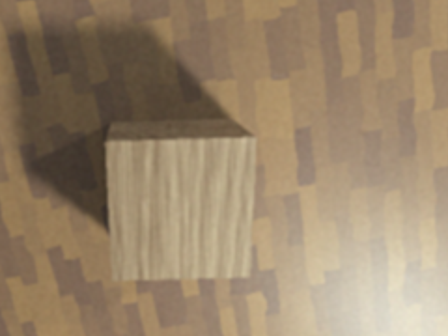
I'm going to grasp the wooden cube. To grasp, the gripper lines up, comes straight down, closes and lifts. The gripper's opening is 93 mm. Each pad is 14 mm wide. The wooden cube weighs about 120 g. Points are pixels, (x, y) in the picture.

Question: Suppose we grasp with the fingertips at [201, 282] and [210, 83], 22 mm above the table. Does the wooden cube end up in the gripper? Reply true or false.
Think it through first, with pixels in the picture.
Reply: Way in: clear.
The fingers overlap it by 36 mm from their tips.
Width at the pads: 58 mm
Once gripped, the pads press on it head-on.
Weight: about 120 g
Center of mass: [176, 194], 14 mm horizontally from the middle of where it's gripped
The pads can hold that.
Answer: true
